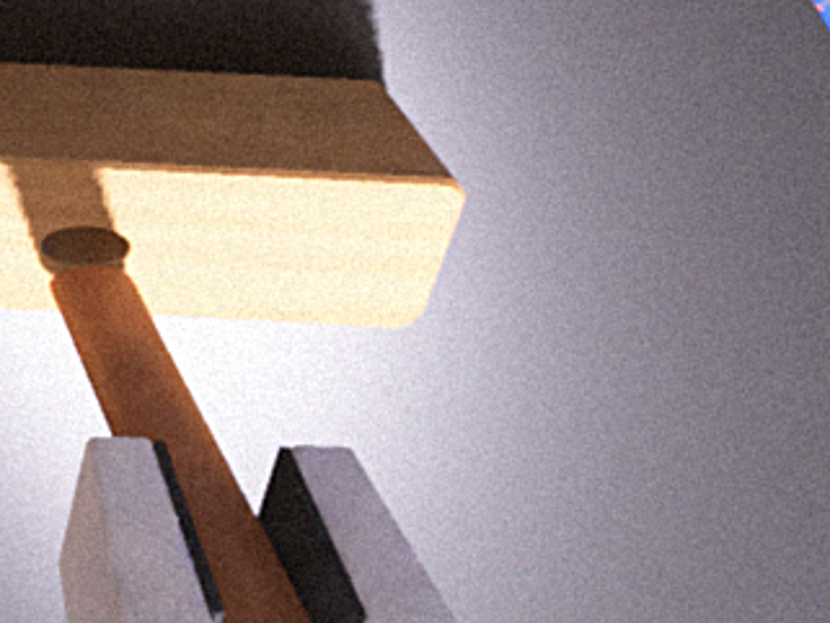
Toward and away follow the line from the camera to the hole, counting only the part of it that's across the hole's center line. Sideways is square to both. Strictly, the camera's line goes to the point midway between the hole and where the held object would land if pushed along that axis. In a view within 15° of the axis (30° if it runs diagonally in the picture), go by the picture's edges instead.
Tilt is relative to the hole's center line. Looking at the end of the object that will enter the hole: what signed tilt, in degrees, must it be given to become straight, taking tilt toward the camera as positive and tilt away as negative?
2.5°
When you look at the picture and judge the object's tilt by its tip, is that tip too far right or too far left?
The tip is too far left.
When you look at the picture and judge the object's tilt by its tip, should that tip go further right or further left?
The tip should go further right.
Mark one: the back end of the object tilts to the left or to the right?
right
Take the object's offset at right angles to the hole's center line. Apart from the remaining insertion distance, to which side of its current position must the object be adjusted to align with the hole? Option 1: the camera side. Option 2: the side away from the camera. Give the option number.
1
